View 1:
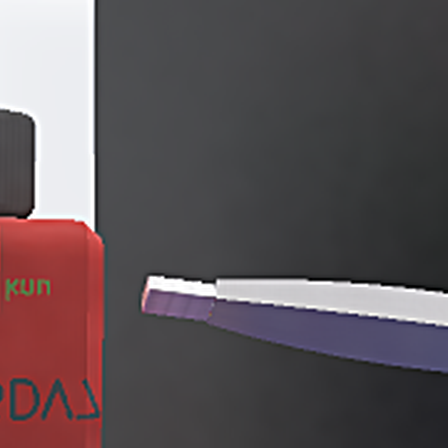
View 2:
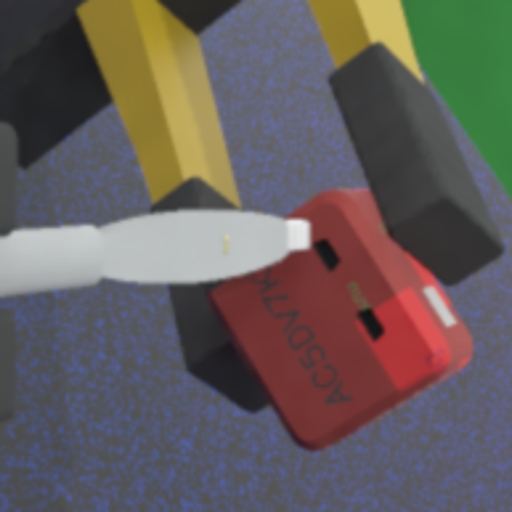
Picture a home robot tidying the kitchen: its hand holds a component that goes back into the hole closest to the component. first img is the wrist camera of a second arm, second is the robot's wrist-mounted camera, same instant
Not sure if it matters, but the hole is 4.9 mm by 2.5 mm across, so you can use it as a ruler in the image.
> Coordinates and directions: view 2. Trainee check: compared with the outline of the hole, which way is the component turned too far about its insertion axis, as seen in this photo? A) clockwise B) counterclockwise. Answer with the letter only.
A
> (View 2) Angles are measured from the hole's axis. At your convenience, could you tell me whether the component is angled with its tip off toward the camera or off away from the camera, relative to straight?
Toward
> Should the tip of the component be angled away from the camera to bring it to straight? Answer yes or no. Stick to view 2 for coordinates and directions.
yes
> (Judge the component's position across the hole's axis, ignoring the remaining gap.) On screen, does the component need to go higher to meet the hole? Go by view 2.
No
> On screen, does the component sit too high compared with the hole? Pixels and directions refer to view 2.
Yes
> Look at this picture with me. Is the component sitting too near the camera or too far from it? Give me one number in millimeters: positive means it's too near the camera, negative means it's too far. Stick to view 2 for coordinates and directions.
-1.5 mm
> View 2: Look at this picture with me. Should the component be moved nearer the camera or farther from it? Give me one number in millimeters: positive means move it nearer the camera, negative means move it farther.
+1.5 mm
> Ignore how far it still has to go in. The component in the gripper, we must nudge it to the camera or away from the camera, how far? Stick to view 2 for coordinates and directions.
To the camera, 1.5 mm.
